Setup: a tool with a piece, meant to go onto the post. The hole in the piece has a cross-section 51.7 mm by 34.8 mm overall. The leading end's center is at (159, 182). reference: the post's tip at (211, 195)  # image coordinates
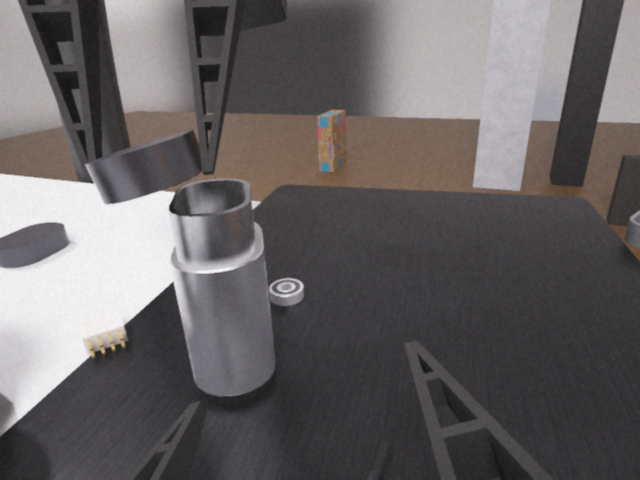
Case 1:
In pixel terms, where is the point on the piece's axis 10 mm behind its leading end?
(149, 159)
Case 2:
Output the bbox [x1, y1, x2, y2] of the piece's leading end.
[104, 163, 206, 204]
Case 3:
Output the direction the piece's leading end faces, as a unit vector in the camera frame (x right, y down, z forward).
[0.27, 0.90, 0.34]
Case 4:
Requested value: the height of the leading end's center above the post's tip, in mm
7.3
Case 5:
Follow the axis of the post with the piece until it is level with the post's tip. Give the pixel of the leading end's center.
(162, 198)
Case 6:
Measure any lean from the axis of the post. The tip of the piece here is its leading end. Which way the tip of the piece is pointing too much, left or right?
It points too much to the right.
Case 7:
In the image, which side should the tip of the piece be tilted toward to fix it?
Left
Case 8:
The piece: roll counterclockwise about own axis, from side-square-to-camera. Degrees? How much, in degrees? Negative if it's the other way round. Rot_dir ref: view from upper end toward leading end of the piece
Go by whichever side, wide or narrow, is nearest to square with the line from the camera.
-15
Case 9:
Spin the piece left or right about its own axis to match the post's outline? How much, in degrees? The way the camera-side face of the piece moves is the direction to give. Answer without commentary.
0°
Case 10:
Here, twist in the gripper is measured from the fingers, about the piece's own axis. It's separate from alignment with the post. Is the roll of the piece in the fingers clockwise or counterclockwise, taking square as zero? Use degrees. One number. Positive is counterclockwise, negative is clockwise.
-1
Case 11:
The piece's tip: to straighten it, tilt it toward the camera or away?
Away, by 8°.
